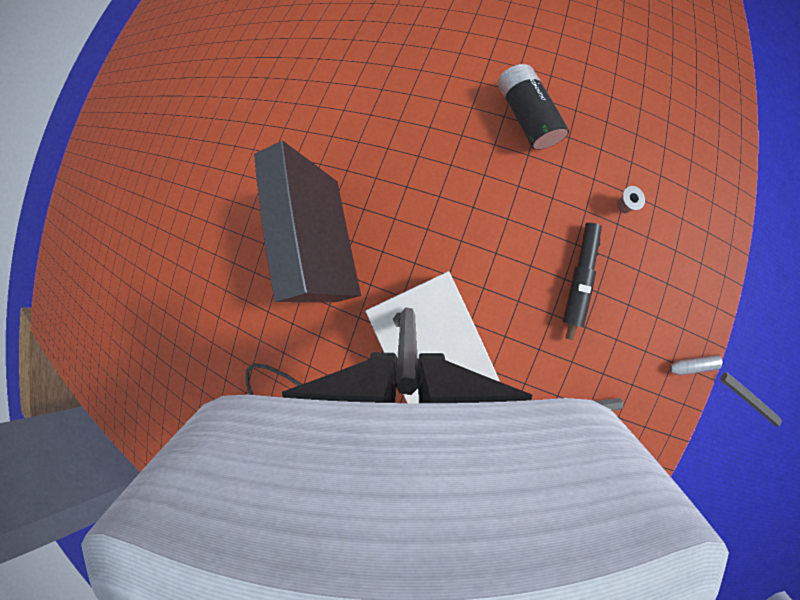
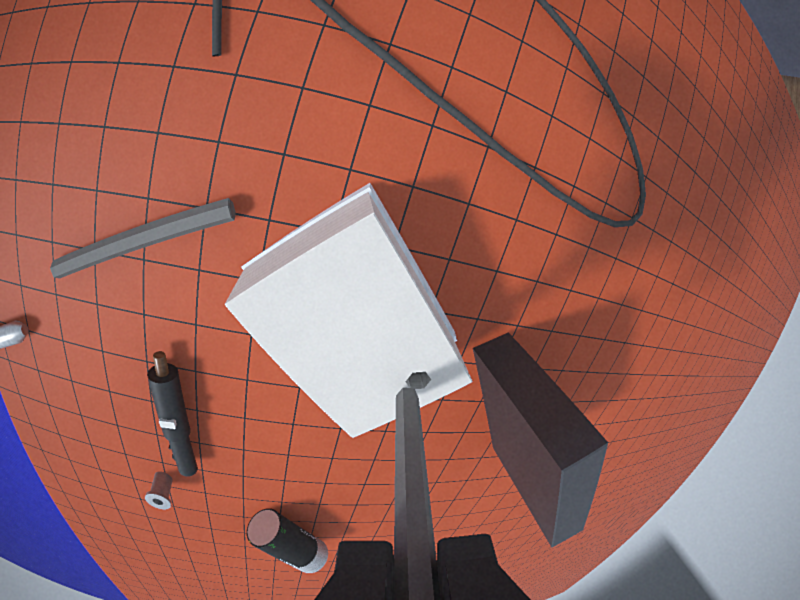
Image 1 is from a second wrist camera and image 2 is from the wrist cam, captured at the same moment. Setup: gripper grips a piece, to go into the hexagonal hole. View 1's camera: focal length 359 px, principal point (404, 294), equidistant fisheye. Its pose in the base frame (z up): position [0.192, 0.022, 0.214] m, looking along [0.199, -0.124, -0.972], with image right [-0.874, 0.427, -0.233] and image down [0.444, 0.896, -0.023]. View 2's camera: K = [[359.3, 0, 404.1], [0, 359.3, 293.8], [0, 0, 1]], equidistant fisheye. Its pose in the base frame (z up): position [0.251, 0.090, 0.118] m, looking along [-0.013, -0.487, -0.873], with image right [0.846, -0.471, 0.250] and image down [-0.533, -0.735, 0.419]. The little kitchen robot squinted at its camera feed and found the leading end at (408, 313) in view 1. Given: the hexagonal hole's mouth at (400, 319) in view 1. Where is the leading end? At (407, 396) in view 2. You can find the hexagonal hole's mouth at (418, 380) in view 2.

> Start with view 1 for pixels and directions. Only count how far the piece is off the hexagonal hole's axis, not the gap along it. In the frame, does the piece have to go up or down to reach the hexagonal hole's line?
It has to go down in the frame.
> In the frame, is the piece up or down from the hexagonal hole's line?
It's up from the line in the frame.
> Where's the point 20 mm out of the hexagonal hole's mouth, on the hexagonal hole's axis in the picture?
(394, 319)
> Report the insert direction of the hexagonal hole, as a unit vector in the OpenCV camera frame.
[0.13, 0.07, 0.99]
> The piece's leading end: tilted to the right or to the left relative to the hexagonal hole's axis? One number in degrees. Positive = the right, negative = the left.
-7
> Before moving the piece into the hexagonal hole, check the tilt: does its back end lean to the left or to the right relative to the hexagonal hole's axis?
Right
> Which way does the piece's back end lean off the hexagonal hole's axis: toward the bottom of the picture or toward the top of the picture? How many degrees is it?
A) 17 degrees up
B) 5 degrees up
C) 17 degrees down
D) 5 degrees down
C
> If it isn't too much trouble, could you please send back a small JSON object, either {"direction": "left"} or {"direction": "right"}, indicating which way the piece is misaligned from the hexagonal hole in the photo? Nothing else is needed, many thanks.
{"direction": "right"}
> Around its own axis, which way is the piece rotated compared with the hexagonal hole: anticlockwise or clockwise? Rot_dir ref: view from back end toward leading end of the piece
Clockwise
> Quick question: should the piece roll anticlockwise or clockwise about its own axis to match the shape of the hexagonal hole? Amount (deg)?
Anticlockwise, 7 degrees
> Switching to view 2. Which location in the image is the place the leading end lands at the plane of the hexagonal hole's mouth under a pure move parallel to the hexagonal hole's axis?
(405, 389)
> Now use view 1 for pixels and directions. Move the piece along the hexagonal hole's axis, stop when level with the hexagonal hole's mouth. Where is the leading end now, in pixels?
(408, 313)
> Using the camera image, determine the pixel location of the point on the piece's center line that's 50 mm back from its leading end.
(407, 349)
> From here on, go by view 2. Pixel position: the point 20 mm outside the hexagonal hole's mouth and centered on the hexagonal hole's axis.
(430, 425)
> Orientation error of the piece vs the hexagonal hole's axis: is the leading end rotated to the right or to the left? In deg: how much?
Right, 4 degrees
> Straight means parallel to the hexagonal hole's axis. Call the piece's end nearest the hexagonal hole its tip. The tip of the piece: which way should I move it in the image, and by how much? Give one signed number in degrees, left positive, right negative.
4°
